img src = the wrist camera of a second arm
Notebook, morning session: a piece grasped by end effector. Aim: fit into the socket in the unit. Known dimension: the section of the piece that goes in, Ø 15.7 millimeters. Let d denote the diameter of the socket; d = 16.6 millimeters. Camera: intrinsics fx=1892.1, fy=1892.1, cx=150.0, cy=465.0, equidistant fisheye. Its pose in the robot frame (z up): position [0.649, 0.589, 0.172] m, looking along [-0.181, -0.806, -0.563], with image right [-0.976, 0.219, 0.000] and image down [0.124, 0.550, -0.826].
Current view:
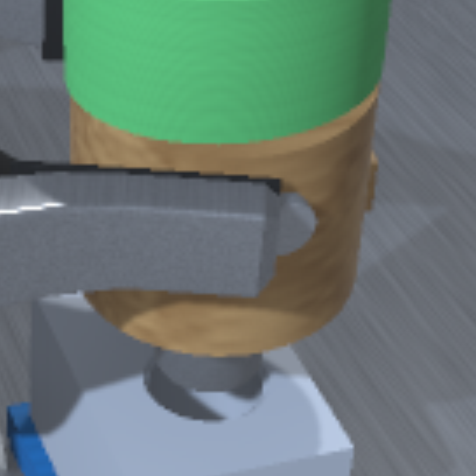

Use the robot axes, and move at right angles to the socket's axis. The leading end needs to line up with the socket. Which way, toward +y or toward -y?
+y
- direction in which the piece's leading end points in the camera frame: [-0.02, 0.68, 0.73]

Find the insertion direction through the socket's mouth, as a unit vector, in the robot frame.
[0.02, -0.16, -0.99]
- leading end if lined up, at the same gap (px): (207, 366)

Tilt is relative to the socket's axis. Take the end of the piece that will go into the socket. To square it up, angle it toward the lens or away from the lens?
Toward the lens

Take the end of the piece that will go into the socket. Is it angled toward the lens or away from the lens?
Away from the lens
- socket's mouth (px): (206, 379)

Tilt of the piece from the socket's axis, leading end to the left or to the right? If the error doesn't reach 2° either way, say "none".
none
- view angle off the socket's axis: 50°
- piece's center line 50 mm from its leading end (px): (224, 72)
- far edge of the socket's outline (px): (209, 343)

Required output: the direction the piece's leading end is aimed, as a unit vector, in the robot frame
[-0.03, -0.22, -0.98]
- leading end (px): (208, 356)
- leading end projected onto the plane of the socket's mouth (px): (207, 369)
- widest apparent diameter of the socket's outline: 115 px
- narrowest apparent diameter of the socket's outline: 73 px
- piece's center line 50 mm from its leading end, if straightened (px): (236, 57)
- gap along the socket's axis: 2.4 mm

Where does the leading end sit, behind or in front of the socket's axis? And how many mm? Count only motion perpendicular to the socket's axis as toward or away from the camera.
behind, 2.3 mm

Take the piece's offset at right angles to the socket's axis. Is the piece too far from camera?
Yes
